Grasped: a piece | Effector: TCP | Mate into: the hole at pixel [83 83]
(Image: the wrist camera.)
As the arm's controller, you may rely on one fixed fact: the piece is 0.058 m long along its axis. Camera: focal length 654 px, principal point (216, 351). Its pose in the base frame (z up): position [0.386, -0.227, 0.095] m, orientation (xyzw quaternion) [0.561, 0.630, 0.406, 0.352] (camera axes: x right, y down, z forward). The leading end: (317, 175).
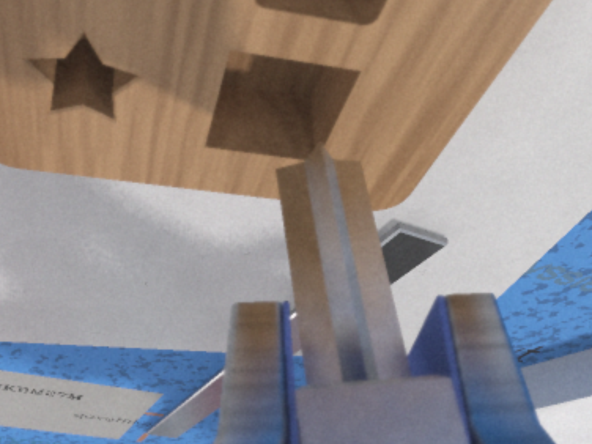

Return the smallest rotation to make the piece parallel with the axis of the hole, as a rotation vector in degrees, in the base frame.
[2, 6, 0]

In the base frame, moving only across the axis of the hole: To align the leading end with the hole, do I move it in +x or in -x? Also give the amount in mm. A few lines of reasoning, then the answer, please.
Move right ≈ -35.8 mm, along [-0.11, 0.99, 0.00]
Move away from the camera ≈ -7.1 mm, along [0.99, 0.11, 0.00]
x: -35.8 × -0.11 + -7.1 × 0.99 = -3.1 mm
Answer: -x, 3.1 mm

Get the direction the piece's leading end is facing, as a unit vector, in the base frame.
[0.10, -0.03, -0.99]

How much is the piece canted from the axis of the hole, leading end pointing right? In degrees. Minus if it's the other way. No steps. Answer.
-3

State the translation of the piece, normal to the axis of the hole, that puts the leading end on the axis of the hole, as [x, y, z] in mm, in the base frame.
[-3.3, -36.4, 0.0]

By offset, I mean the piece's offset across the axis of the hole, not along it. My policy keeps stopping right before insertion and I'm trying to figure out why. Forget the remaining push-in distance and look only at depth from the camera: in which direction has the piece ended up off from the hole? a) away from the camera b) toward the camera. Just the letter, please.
a

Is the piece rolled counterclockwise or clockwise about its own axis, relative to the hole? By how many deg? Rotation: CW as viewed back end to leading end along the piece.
counterclockwise, 15 degrees

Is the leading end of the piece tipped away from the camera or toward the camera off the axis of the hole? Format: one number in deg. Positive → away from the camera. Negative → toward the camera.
5

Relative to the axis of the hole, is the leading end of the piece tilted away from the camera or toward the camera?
away

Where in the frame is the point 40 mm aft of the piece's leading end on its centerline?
(360, 408)

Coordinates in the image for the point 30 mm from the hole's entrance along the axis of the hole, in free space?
(66, 249)

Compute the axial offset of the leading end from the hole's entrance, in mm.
11.5 mm

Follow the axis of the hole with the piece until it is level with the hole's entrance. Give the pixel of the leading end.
(311, 119)

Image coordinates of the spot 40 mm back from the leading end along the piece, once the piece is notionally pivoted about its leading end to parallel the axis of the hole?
(341, 420)

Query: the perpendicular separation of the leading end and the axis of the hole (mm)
36.5 mm
